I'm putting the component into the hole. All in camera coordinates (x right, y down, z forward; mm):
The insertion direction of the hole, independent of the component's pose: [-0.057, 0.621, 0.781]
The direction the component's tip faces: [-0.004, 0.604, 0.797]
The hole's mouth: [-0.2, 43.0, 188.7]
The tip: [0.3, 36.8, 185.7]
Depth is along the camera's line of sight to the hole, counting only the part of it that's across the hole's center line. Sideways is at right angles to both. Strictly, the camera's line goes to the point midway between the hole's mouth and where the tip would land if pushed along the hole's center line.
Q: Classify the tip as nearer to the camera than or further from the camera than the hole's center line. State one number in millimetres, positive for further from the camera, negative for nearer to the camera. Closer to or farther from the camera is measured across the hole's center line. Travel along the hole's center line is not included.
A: 3.0
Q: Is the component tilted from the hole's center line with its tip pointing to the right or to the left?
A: right
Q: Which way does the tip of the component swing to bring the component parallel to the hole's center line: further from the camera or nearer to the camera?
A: nearer
